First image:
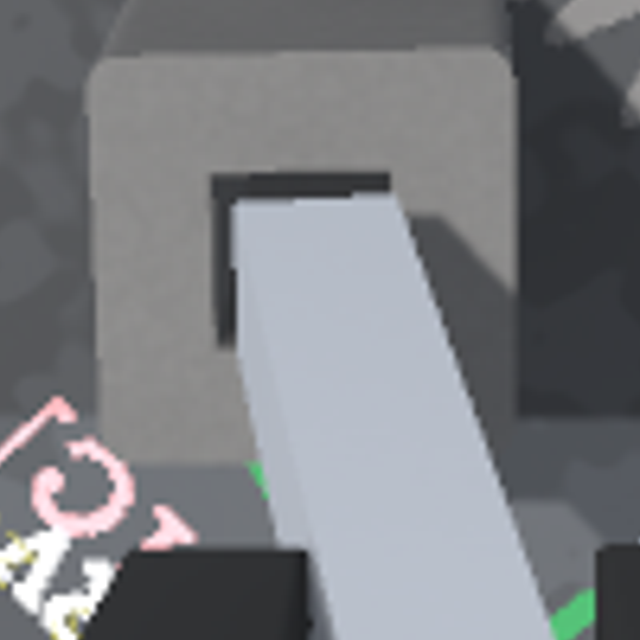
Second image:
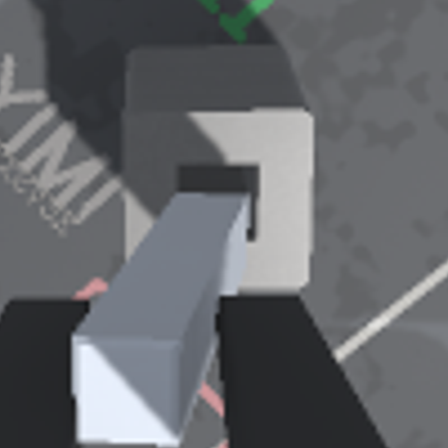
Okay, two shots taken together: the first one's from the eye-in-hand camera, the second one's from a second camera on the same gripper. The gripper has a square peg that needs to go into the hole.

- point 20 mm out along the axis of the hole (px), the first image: [285, 369]
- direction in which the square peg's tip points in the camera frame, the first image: [-0.04, -0.44, 0.90]
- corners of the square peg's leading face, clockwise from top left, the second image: [181, 197], [243, 198], [242, 258], [181, 257]

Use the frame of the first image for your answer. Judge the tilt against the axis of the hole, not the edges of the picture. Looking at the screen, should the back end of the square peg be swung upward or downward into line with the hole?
upward

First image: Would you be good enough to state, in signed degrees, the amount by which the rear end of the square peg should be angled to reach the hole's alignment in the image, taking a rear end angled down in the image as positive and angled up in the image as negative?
-7.1°
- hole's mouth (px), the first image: [302, 261]
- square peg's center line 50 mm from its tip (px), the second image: [149, 345]
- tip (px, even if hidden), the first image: [314, 271]

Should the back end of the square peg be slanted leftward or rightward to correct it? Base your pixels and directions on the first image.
It should be slanted leftward.

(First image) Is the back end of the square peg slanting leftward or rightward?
It slants rightward.
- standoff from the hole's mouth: 6.1 mm
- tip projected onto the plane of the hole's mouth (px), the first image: [319, 241]

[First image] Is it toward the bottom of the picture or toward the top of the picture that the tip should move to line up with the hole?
down

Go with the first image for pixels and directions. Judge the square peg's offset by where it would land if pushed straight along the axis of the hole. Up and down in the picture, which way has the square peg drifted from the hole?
Up

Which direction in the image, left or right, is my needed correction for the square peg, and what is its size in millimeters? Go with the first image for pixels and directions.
Left, 0.8 mm
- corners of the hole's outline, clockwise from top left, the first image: [211, 175], [390, 172], [392, 345], [216, 348]
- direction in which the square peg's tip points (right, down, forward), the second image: [0.23, -0.23, 0.95]
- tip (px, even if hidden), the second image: [212, 228]
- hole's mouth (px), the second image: [217, 202]
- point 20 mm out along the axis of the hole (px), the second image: [225, 262]
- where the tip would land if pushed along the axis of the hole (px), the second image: [210, 211]

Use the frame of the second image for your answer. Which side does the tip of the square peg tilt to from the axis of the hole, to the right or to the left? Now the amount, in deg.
right, 6.5°

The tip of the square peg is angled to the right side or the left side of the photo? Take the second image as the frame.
It is angled to the right side.

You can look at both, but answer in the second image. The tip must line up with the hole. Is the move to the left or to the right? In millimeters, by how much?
right, 0.9 mm

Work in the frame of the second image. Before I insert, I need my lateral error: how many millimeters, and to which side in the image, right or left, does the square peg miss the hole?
0.9 mm, left
